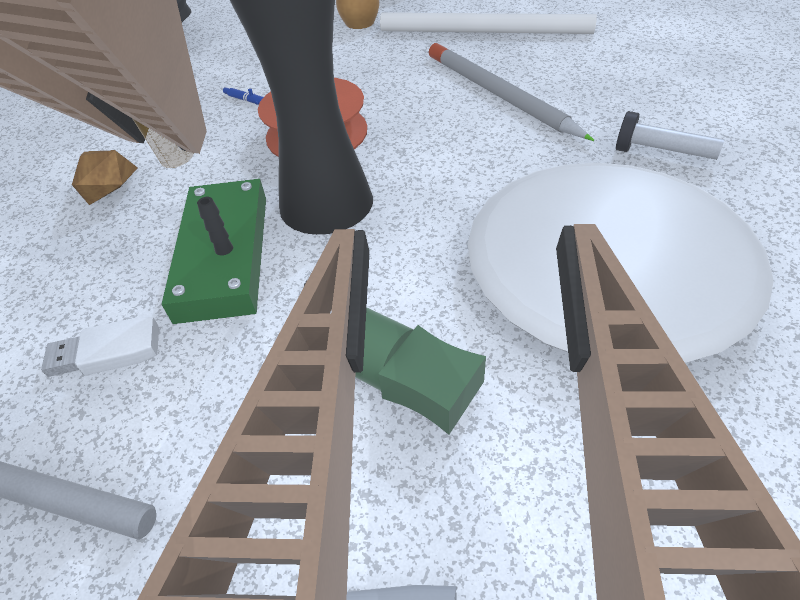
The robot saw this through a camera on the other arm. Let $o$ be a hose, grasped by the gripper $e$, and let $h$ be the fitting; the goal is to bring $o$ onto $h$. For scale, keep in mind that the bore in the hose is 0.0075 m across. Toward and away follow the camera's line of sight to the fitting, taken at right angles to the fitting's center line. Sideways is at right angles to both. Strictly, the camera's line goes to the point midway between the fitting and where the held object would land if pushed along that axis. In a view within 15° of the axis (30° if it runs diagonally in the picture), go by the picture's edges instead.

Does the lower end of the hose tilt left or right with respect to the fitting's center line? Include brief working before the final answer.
Lower end at (178, 157)
10 mm back along its center line: (162, 131)
If it were straight, that would be at (166, 130)
The difference has a component of 4.4 px left
At about 3.35 px/mm, that's 4.4 / 3.35 = 1.3 mm
Its top leans asin(1.3 / 10) = 7° that way, so its lower end points right
So: Right

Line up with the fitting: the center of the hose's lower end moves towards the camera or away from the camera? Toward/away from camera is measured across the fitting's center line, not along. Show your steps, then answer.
Lower end at (178, 157), fitting at (204, 201)
Gap along the axis ≈ 21.1 mm
Pushed straight on, it lands at (199, 208)
Its miss has a component of 5.3 px towards the camera
Scale that way ≈ 1.66 px/mm
Offset = 5.3 / 1.66 = 3.2 mm
So: Away
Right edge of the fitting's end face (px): (212, 198)
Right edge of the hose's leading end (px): (194, 150)
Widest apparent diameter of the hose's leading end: 35 px
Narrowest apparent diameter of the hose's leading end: 18 px
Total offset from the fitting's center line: 4.2 mm
